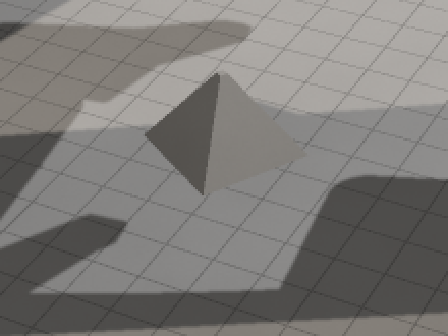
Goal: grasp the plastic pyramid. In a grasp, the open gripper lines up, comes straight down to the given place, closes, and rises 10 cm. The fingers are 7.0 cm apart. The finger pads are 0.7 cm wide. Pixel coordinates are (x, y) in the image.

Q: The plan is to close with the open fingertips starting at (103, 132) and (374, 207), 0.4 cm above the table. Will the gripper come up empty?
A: Yes.
